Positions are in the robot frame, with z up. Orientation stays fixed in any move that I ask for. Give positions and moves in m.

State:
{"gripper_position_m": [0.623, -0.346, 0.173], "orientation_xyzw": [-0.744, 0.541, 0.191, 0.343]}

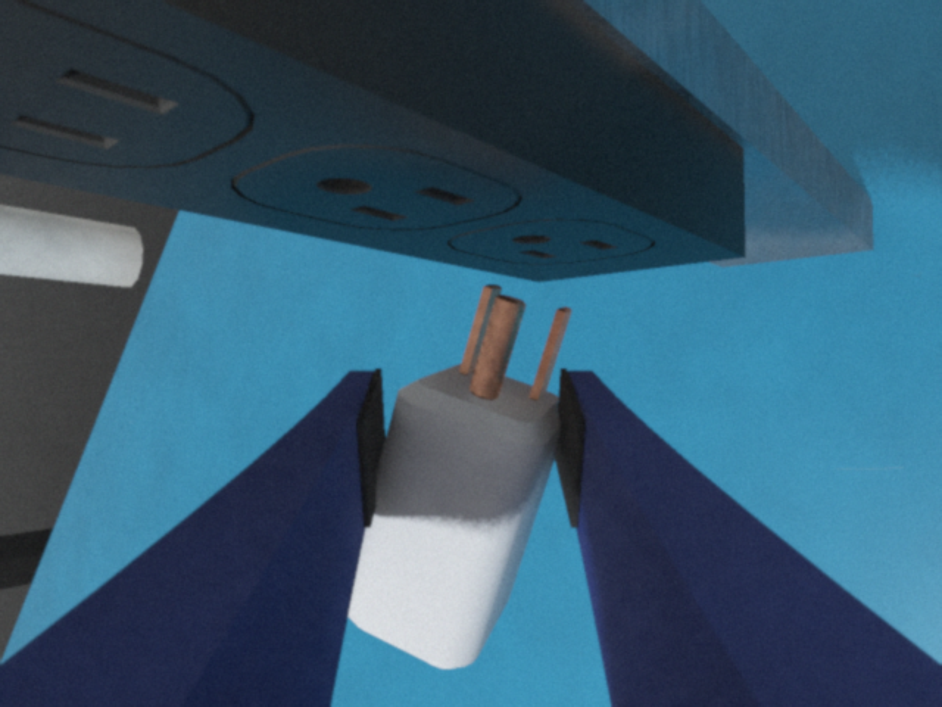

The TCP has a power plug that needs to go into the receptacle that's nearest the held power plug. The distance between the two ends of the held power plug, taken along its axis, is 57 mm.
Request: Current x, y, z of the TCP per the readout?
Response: [0.623, -0.346, 0.173]
